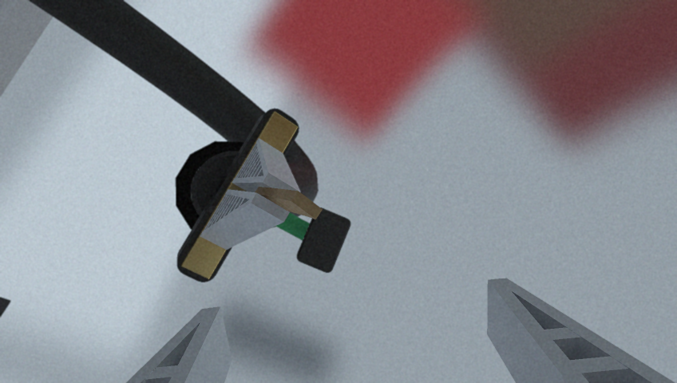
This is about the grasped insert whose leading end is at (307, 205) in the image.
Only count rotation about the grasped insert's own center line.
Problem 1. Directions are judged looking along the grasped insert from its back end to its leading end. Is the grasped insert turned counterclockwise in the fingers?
yes

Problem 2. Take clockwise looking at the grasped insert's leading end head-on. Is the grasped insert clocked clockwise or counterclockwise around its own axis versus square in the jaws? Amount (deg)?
5° clockwise

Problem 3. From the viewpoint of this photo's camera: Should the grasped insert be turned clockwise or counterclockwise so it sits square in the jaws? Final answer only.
counterclockwise

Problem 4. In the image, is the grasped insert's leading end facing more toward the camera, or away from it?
toward
